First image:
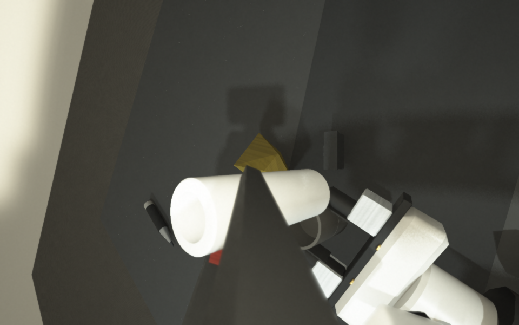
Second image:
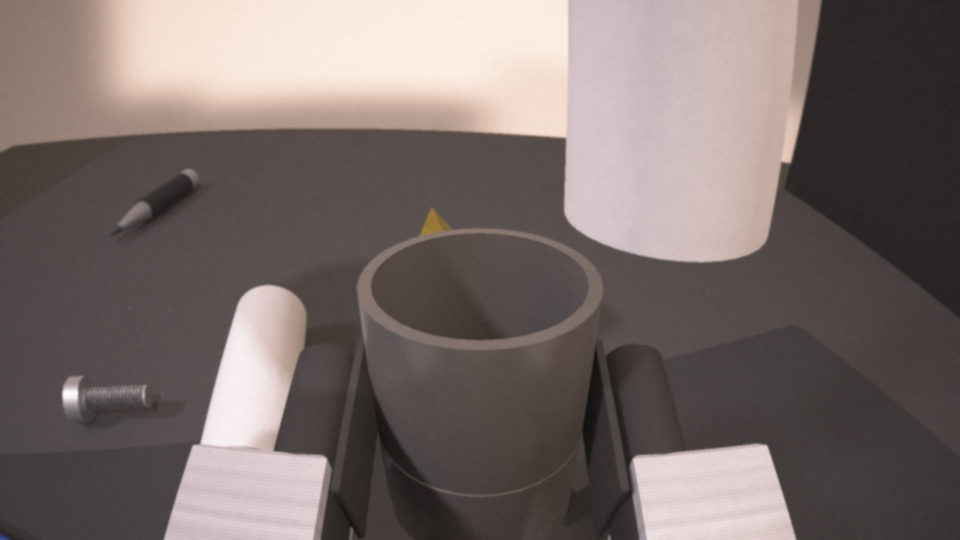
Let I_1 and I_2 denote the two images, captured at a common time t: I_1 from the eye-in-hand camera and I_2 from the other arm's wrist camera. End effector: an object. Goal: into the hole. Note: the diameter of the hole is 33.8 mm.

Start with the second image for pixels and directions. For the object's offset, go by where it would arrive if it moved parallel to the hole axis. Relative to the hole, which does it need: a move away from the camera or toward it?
toward
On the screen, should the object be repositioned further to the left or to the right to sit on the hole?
It should be repositioned further to the left.
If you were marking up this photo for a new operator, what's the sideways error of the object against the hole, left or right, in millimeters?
Right, 28 mm
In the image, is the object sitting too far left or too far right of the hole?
Right
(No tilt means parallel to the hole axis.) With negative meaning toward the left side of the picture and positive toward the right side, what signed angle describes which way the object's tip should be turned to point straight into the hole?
-2°
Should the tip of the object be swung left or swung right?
It should be swung left.
